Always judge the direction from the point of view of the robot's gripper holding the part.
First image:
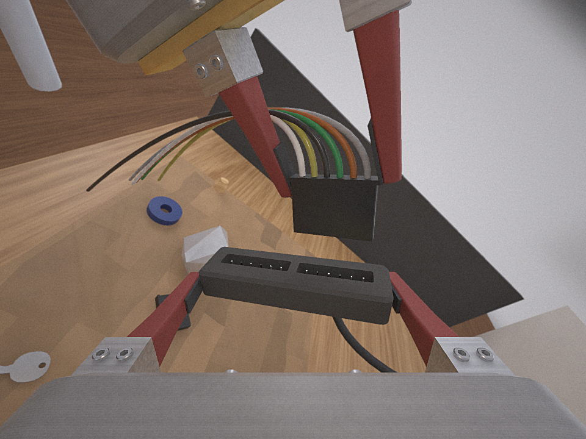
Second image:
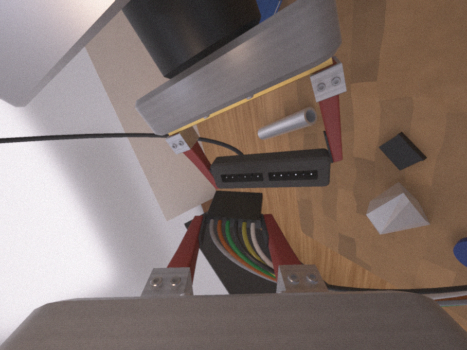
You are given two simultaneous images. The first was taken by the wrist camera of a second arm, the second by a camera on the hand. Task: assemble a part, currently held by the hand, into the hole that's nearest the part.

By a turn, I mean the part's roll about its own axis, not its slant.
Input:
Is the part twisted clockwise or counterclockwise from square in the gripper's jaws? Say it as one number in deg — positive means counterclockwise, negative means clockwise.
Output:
+6
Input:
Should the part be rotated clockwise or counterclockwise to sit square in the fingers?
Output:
Clockwise
